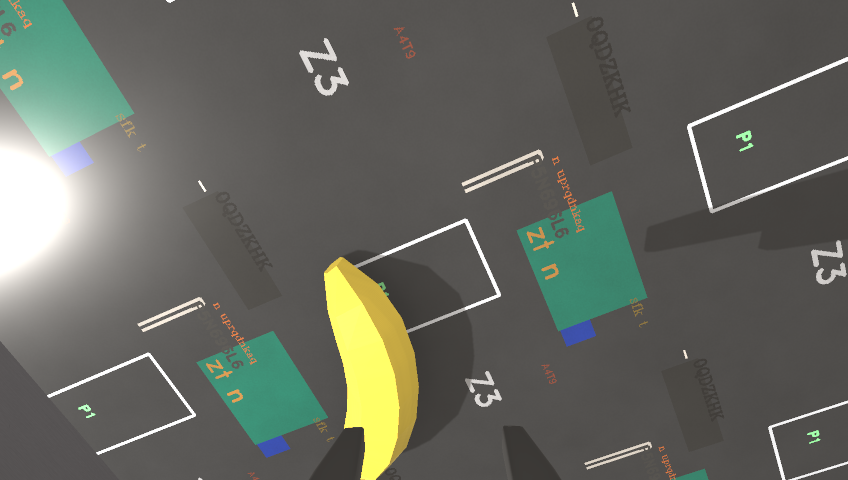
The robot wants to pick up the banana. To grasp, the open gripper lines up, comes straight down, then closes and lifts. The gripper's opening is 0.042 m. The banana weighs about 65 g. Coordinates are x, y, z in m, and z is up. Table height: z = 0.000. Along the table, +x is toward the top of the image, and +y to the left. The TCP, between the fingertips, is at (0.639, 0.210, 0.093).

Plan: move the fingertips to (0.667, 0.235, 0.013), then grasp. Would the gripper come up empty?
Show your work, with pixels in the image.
Open fingertips: (324, 254) and (422, 252)
Their height above the table: 0.013 m
Way in: clear.
Between the pads: nothing. They close 0.004 m to the side of it.
Answer: Yes

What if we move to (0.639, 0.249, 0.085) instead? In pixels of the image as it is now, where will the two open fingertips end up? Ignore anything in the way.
(244, 420) and (375, 418)

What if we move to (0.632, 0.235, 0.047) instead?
(314, 370) and (421, 368)

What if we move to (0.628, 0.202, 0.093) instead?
(391, 467) and (526, 466)

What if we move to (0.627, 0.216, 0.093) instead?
(346, 468) and (480, 467)
